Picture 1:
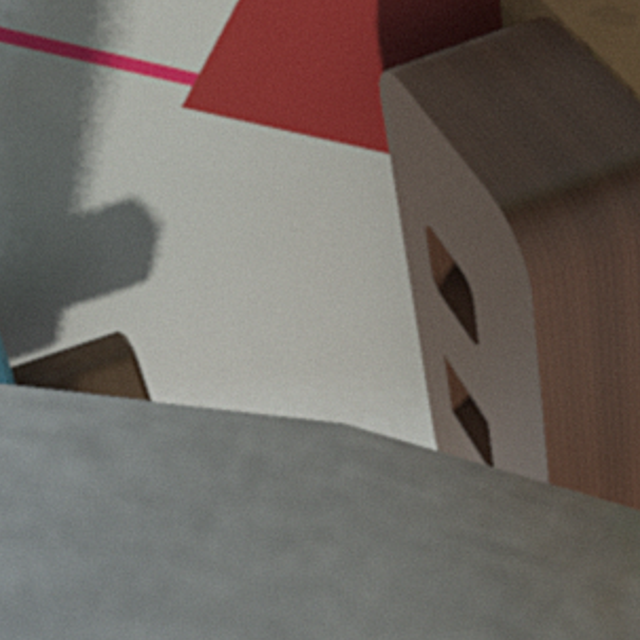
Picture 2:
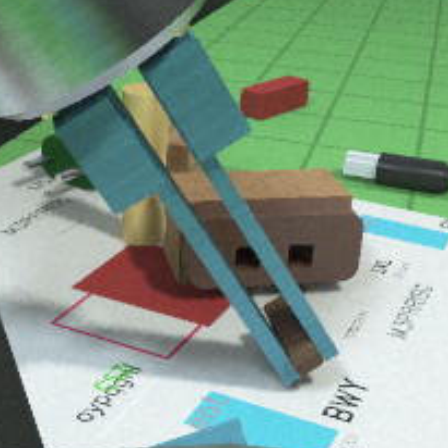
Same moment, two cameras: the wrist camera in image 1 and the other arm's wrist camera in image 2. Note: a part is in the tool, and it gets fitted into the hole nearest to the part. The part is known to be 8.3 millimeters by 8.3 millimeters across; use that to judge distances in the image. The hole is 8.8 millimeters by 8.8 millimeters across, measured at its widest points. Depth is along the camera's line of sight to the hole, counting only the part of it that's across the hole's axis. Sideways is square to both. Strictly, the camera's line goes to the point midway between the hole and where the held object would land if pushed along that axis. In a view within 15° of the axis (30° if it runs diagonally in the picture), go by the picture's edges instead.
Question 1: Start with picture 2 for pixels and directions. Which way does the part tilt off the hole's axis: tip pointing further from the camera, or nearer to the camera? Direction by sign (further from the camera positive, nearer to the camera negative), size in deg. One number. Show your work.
If it were straight, the part would be seen about 34° from end-on
It's seen about 33° from end-on
Its back end leans 34 - 33 = 1° nearer to the camera, so its tip points further from the camera
Answer: 1

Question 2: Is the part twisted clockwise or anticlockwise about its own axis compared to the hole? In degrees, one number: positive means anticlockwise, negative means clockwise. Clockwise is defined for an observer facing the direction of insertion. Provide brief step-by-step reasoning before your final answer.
Across its tip, its midline runs from [268, 314] to [288, 302]
Matched to the hole, that would run from [267, 309] to [289, 308]
So it's rolled about 33° anticlockwise
Answer: 33

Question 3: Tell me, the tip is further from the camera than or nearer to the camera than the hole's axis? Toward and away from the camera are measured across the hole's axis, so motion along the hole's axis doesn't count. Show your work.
Picture 2: tip at [278, 308], hole at [248, 258]
Picture 1: tip at [142, 378], hole at [451, 284]
Let g be the gap along the axis, d the offset away from picture 2's camera, and s the offset to the right in picture 2
s ≈ 0.0 mm
In picture 2 it looks 18.0 mm out along the axis: 0.51 g + 0.86 d = 18.0
In picture 1 it looks 28.2 mm out along the axis: 0.97 g + 0.23 d + 0.08 s = 28.2
Solving: g = 28.1 mm, d = 4.3 mm
Answer: Further

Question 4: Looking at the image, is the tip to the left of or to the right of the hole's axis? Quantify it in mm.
0.0 mm
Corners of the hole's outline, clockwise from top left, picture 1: [423, 216], [472, 284], [480, 354], [433, 285]
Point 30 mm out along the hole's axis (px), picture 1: [127, 399]
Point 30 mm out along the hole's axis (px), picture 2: [274, 301]
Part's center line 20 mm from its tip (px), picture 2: [296, 342]
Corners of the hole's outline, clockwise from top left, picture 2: [236, 247], [261, 246], [259, 269], [234, 271]
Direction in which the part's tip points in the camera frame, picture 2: [-0.19, -0.39, 0.90]
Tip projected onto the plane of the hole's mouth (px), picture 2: [254, 268]
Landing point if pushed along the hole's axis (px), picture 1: [434, 274]

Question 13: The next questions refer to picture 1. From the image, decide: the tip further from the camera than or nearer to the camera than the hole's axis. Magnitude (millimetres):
4.2 mm further

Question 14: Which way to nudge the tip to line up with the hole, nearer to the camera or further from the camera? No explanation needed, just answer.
Nearer
